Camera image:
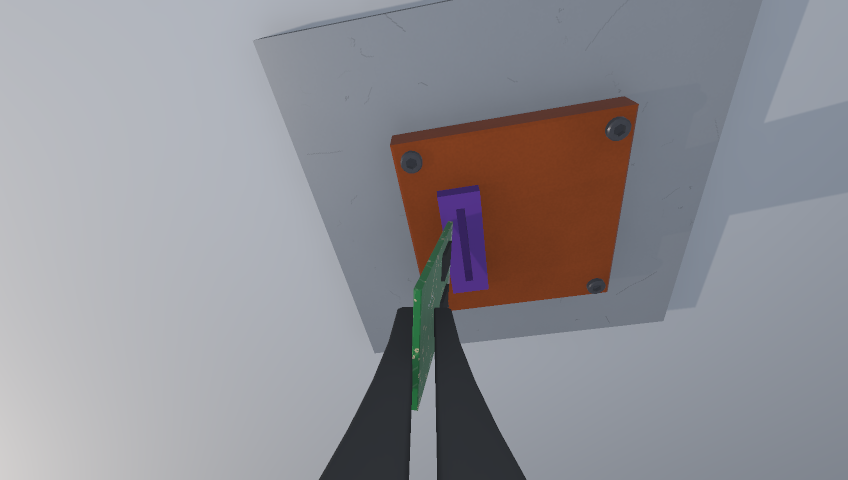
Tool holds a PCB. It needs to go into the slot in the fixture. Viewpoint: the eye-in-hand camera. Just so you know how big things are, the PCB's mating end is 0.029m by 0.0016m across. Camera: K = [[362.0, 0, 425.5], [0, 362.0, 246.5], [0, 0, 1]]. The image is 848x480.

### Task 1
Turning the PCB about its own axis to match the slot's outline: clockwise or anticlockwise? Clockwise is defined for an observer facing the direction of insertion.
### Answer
anticlockwise
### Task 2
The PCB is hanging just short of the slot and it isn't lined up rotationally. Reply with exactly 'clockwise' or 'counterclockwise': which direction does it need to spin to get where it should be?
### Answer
counterclockwise
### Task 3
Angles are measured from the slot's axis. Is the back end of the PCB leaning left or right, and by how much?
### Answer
Left, 8°
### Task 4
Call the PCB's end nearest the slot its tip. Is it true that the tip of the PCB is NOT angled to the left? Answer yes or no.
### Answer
yes
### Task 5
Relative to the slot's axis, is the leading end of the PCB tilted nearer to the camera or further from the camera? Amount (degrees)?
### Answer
18° further
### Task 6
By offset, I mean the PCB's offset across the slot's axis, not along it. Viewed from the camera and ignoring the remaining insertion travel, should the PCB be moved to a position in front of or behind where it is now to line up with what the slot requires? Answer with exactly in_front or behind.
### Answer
in_front
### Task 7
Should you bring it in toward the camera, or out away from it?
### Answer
In toward the camera
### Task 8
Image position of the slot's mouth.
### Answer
[465, 247]
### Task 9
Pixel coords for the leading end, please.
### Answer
[448, 263]
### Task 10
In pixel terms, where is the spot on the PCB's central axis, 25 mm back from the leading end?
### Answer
[436, 297]
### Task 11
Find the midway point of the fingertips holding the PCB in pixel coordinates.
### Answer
[424, 313]
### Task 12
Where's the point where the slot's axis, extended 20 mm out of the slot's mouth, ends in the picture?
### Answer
[471, 287]
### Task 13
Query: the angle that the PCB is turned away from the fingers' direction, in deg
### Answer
18
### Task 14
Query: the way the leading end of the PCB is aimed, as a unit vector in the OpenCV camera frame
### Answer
[0.19, -0.32, 0.93]
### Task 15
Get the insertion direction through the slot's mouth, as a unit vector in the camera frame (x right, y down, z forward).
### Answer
[0.00, -0.58, 0.81]
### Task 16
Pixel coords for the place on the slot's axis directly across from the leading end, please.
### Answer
[466, 254]
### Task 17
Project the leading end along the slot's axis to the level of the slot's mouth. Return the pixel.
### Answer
[447, 255]
